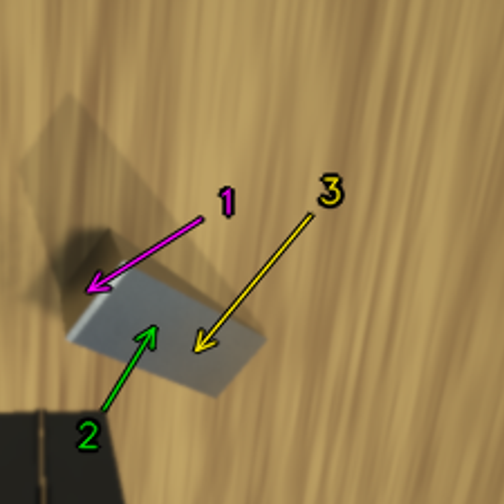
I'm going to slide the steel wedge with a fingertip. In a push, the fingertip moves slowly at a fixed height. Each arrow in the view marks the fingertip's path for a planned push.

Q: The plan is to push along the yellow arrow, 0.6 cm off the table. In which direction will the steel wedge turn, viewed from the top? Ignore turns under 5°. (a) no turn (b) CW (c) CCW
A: b
